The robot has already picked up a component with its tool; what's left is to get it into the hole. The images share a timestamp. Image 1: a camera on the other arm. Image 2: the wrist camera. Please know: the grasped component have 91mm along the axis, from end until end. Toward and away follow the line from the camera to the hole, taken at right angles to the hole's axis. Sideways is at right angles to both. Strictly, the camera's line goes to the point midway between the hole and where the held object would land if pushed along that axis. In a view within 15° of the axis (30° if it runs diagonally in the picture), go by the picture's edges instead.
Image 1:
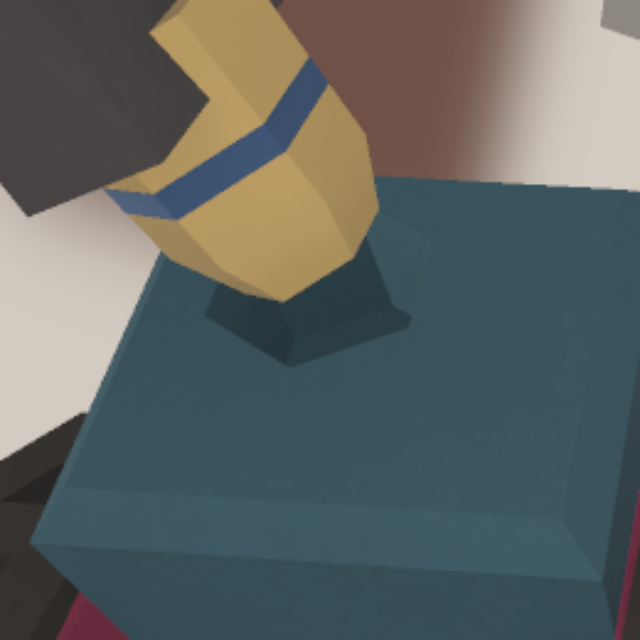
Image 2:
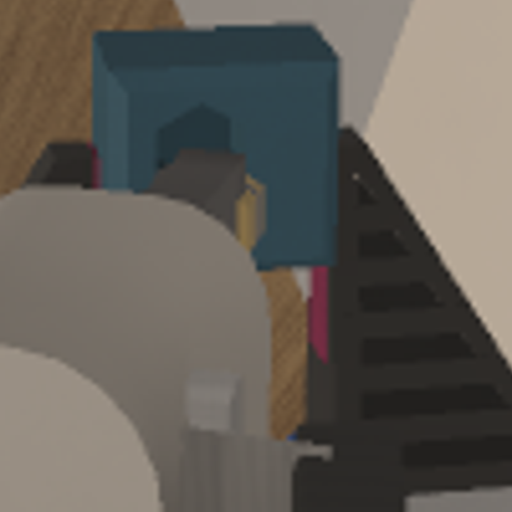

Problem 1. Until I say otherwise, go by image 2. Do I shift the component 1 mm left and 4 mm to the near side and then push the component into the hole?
Not yet. Swing the component's tail end 18° right and 18° to the far side, pivoting on its leading end. Then make that move, and guide it straight in.
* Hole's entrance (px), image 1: (321, 277)
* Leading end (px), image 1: (312, 251)
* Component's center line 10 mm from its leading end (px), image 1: (157, 63)
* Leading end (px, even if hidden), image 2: (228, 198)
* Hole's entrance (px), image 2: (200, 153)
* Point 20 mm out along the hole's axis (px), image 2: (235, 226)
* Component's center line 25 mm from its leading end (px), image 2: (177, 263)
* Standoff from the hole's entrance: 5 mm
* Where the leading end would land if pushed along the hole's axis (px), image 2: (219, 179)
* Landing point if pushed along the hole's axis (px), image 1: (346, 327)
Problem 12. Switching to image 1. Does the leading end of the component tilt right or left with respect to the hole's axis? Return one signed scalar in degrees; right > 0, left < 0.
+15
